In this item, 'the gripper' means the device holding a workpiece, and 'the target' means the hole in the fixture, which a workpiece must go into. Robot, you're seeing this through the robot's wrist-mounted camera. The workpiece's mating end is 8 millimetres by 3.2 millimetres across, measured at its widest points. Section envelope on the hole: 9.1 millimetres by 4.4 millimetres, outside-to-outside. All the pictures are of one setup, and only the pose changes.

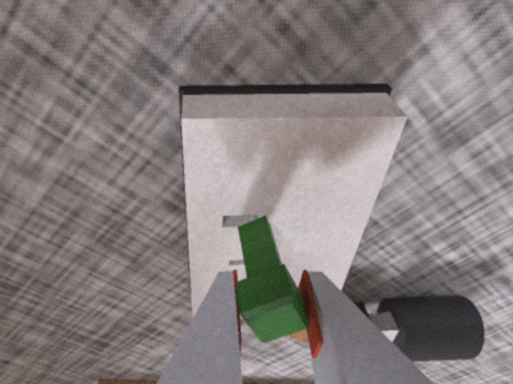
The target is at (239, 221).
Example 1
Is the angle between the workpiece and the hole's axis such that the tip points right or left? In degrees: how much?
3 deg left

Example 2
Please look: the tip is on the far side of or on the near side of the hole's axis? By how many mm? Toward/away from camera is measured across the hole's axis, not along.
1 mm to the far side

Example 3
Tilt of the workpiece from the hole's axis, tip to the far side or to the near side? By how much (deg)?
4 deg to the far side

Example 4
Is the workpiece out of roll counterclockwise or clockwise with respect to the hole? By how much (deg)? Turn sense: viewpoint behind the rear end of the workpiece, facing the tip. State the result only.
27 deg counterclockwise

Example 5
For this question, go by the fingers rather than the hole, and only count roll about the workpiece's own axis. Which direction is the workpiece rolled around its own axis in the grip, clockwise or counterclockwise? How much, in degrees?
27 deg counterclockwise

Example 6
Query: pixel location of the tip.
(253, 224)

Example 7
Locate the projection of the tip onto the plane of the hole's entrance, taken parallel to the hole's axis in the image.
(253, 221)

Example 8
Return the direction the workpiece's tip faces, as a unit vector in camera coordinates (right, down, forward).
[-0.06, -0.59, 0.80]

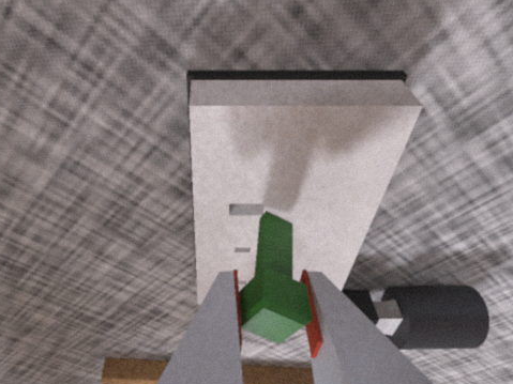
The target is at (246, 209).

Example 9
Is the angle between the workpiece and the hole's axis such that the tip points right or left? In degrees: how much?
9 deg right

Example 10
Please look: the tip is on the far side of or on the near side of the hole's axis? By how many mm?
3 mm to the far side

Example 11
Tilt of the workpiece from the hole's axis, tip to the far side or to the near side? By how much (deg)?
4 deg to the far side

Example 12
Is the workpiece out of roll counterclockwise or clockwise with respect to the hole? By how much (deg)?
26 deg clockwise

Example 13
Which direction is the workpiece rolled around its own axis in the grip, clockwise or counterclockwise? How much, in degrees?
26 deg clockwise

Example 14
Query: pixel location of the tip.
(276, 220)

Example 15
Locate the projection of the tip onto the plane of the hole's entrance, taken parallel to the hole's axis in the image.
(274, 212)

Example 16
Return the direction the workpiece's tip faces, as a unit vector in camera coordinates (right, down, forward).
[0.16, -0.66, 0.73]

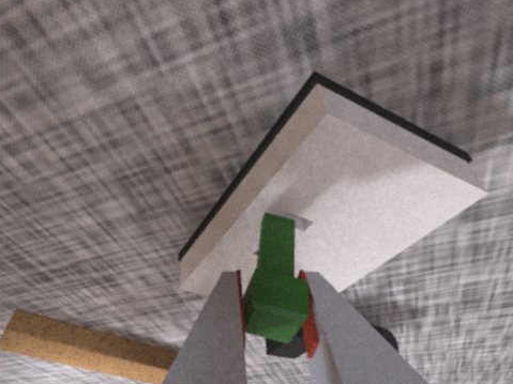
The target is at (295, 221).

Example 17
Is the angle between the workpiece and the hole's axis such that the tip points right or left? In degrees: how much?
7 deg right

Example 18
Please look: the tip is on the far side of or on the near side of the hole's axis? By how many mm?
3 mm to the near side

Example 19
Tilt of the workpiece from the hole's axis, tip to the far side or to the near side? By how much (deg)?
7 deg to the far side

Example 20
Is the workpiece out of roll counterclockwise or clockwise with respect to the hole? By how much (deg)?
16 deg counterclockwise

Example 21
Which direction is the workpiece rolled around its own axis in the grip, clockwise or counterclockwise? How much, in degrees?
10 deg clockwise

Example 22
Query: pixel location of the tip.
(278, 219)

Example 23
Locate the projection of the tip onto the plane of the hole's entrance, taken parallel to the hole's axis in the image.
(277, 216)

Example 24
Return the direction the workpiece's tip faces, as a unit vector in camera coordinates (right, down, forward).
[0.18, -0.67, 0.72]

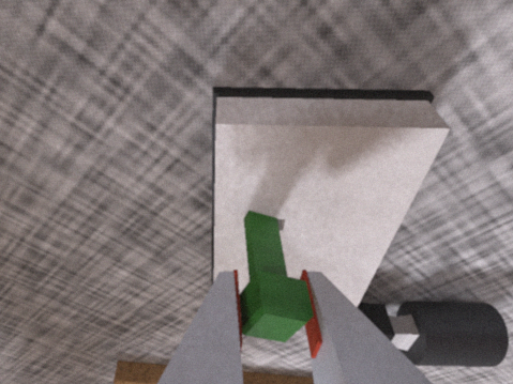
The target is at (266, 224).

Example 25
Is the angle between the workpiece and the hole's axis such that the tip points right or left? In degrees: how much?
2 deg left

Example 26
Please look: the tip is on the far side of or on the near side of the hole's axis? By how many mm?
3 mm to the near side

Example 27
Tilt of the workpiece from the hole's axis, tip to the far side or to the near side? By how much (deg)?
0 deg

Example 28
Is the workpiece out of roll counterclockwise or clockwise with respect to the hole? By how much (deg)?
20 deg clockwise

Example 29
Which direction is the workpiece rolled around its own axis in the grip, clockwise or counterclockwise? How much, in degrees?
20 deg clockwise

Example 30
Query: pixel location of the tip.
(260, 217)

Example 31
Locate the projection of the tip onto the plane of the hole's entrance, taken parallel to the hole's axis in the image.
(260, 216)

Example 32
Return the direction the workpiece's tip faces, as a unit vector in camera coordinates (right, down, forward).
[0.00, -0.70, 0.72]

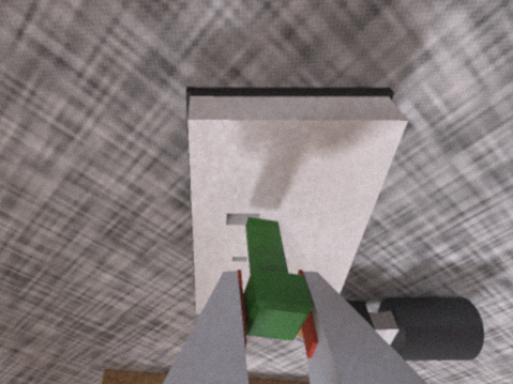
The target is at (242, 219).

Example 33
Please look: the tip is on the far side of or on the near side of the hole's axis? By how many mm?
1 mm to the near side

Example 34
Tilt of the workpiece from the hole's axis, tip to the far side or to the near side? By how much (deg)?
4 deg to the far side

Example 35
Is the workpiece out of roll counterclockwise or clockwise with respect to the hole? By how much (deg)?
10 deg clockwise

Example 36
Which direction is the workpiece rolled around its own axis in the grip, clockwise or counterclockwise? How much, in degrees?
10 deg clockwise

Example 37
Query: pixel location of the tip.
(261, 223)

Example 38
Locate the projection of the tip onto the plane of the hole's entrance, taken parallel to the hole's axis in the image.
(260, 213)

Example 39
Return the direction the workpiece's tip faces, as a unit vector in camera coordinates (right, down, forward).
[0.02, -0.62, 0.79]

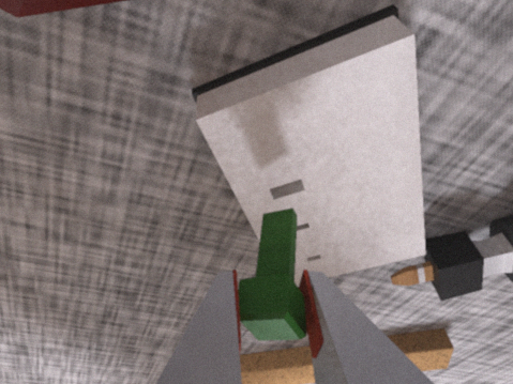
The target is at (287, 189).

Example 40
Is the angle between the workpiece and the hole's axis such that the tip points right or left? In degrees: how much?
12 deg right

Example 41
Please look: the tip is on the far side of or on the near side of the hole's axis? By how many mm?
2 mm to the near side

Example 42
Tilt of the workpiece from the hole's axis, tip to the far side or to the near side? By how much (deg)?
2 deg to the near side

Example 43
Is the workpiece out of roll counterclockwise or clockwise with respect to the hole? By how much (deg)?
5 deg counterclockwise

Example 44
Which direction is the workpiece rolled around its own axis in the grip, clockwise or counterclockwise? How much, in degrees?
29 deg counterclockwise

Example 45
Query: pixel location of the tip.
(280, 214)

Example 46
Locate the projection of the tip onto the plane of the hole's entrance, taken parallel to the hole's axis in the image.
(274, 186)

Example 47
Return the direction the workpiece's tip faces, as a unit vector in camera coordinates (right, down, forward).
[0.19, -0.75, 0.64]
